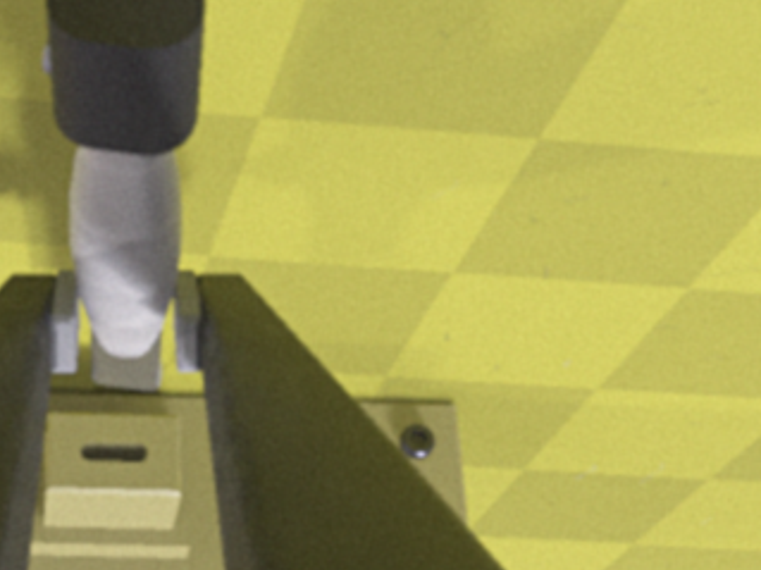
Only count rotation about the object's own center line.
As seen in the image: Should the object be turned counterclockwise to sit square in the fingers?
Yes

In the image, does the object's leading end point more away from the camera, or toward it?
Away
